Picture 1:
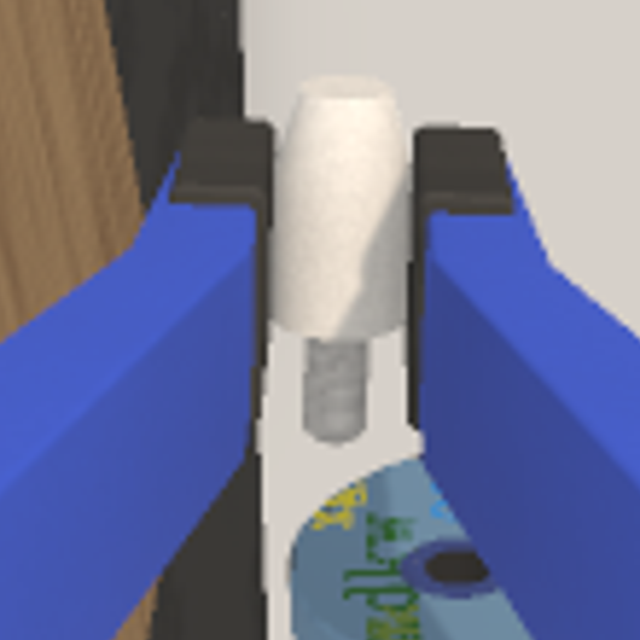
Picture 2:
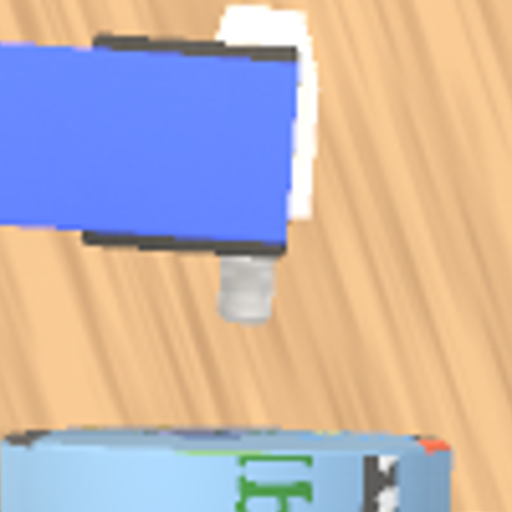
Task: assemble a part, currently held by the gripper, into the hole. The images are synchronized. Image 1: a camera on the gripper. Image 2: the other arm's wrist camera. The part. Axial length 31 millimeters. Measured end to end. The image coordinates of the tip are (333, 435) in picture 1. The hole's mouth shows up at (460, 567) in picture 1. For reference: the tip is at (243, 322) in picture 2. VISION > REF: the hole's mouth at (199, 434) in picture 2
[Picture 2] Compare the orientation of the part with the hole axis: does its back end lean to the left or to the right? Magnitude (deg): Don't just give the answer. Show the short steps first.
Tip at (243, 322)
30 mm back along its center line: (264, 22)
If it were straight, that would be at (248, 24)
The difference has a component of 16.1 px to the right
At about 9.97 px/mm, that's 16.1 / 9.97 = 1.6 mm
Its back end leans asin(1.6 / 30) = 3° that way, so its tip points to the left
Answer: Right, 3°
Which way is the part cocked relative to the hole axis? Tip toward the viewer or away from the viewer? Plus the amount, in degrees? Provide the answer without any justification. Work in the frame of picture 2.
Away, 5°
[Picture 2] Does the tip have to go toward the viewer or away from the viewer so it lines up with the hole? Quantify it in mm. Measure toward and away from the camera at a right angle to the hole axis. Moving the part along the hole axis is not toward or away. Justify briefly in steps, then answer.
Picture 2: tip at (243, 322), hole at (199, 434)
Picture 1: tip at (333, 435), hole at (460, 567)
Let g be the gap along the axis, d the offset away from picture 2's camera, and s the offset to the right in picture 2
s ≈ 4.3 mm
In picture 2 it looks 11.4 mm out along the axis: 1.0 g + 0.05 d = 11.4
In picture 1 it looks -10.4 mm across the axis (right is positive): -1.0 d - 0.02 s = -10.4
Solving: g = 10.9 mm, d = 10.3 mm
Answer: Toward, 10.3 mm
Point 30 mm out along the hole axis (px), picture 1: (446, 243)
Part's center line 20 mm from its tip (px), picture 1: (341, 214)
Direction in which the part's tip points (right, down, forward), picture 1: [-0.03, 0.96, 0.27]
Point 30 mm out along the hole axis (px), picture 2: (203, 123)
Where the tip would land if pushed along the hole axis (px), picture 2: (242, 429)
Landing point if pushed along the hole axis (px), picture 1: (340, 547)
